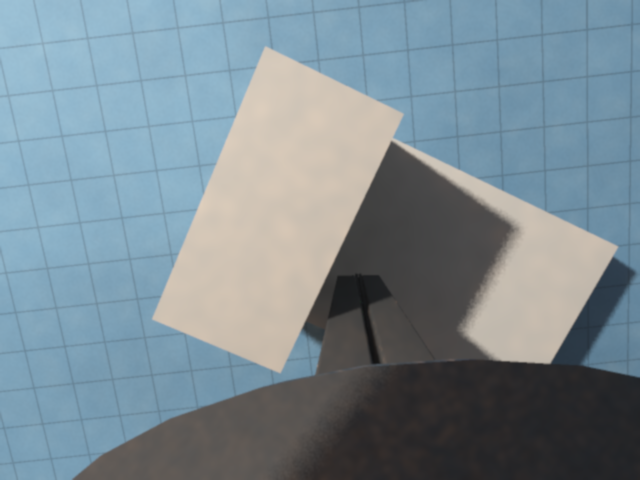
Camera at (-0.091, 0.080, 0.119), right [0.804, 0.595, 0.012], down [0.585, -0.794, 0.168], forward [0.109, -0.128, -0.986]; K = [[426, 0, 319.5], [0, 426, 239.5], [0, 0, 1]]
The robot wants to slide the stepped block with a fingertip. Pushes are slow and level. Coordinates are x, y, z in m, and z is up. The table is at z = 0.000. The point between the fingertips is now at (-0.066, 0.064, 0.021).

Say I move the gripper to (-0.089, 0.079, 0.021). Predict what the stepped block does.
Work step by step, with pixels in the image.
The push goes from (357, 286) to (316, 177).
In the image, it goes mostly up.
The center of mass is at (362, 240). Projected to the push's height, it's at (365, 244).
The push's line passes left of the center of mass.
Pushing up, left of the center of mass, turns it clockwise.
Answer: It slides, and turns clockwise by about 15° (seen from above).

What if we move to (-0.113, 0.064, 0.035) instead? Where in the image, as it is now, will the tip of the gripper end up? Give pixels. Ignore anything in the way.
(173, 168)

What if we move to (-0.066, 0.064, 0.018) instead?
(356, 282)
